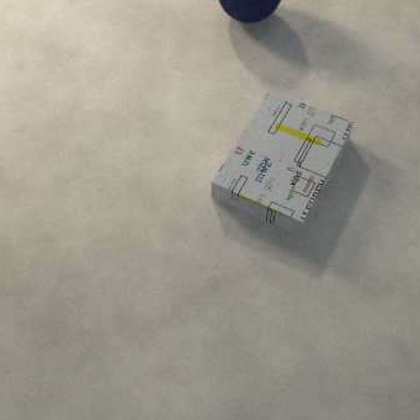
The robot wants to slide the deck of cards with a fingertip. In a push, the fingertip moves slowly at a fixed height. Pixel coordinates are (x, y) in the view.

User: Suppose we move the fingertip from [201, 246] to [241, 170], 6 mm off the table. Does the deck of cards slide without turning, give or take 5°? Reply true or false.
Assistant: false
